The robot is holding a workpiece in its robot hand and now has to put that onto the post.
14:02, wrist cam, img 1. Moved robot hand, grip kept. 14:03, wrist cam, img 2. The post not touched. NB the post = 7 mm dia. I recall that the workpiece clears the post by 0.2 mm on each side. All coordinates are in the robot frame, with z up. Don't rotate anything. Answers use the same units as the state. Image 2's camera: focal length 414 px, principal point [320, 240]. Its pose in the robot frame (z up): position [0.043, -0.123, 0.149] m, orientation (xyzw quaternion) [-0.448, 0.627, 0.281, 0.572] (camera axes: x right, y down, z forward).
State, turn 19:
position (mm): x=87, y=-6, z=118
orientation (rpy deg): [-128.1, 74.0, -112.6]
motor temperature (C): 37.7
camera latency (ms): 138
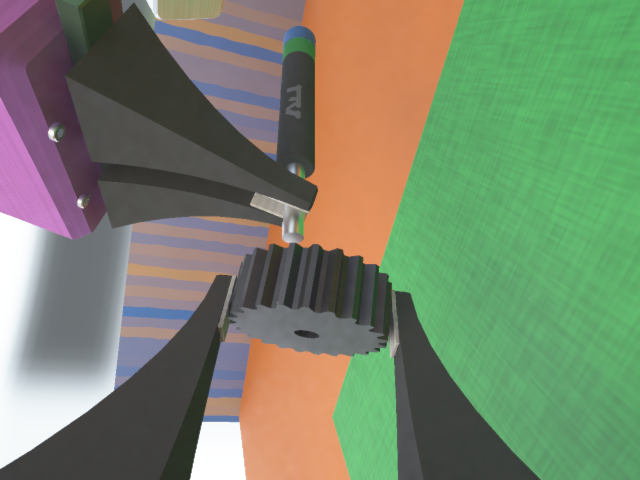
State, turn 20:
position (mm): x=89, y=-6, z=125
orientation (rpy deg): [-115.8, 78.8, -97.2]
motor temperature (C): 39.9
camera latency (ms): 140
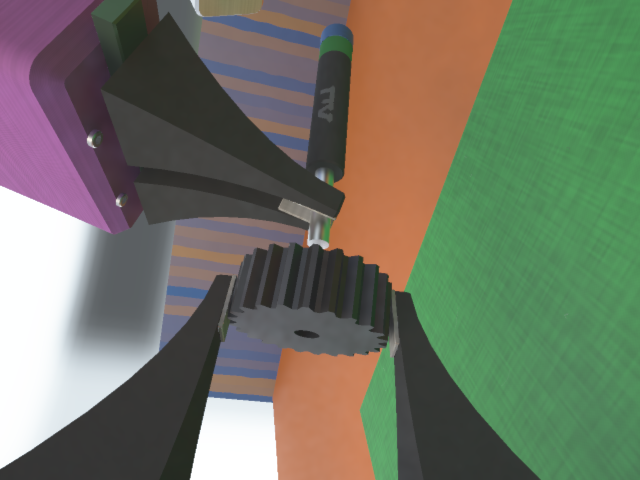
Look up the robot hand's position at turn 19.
x=87, y=-6, z=118
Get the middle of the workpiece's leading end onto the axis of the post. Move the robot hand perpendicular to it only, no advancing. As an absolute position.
x=89, y=-7, z=125
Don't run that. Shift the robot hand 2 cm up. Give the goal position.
x=89, y=-6, z=145
